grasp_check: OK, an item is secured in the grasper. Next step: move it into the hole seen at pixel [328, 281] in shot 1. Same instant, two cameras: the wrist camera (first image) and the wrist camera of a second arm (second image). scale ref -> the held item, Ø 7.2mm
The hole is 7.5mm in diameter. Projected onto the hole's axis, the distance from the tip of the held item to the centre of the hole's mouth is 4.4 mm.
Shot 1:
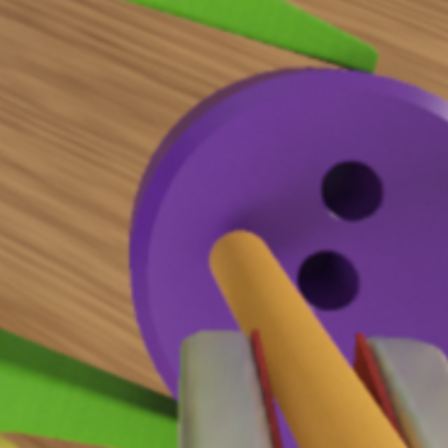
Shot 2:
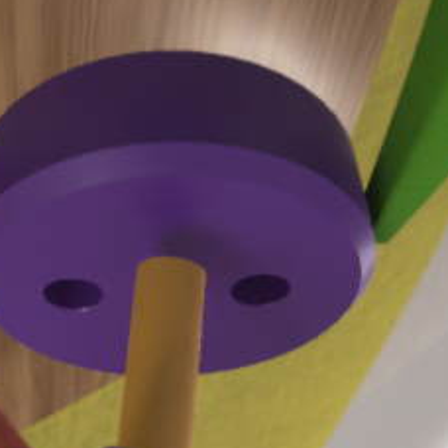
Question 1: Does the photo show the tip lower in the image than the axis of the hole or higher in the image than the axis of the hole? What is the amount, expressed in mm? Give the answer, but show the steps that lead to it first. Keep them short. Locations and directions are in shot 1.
Tip at (239, 260), hole at (328, 281)
Gap along the axis ≈ 4.4 mm
Pushed straight in, it lands at (234, 250)
Its miss has a component of 27.4 px toward the top of the picture
Scale that way ≈ 8.07 px/mm
Offset = 27.4 / 8.07 = 3.4 mm
Answer: higher, 3.4 mm
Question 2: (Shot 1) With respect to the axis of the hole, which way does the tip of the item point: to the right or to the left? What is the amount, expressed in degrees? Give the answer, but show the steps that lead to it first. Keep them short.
Tip at (239, 260)
30 mm back along its center line: (324, 404)
If it were straight, that would be at (288, 353)
The difference has a component of 36.7 px to the right
At about 12.16 px/mm, that's 36.7 / 12.16 = 3.0 mm
Its back end leans asin(3.0 / 30) = 6° that way, so its tip points to the left
Answer: left, 6 degrees
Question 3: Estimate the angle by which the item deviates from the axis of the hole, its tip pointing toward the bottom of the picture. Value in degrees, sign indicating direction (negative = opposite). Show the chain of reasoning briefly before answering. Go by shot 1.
Tip at (239, 260)
30 mm back along its center line: (324, 404)
If it were straight, that would be at (288, 353)
The difference has a component of 51.6 px toward the bottom of the picture
At about 11.95 px/mm, that's 51.6 / 11.95 = 4.3 mm
Its back end leans asin(4.3 / 30) = 8° that way, so its tip points toward the top of the picture
Answer: -8
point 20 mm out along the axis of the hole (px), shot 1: (377, 339)
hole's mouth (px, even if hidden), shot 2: (166, 293)
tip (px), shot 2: (171, 272)
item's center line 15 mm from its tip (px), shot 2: (157, 412)
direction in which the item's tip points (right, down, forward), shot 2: [0.11, -0.94, 0.33]
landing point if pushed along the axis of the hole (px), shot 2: (169, 237)
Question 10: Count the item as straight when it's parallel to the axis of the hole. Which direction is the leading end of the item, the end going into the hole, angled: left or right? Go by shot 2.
right
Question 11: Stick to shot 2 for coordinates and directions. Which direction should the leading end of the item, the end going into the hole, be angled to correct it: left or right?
left
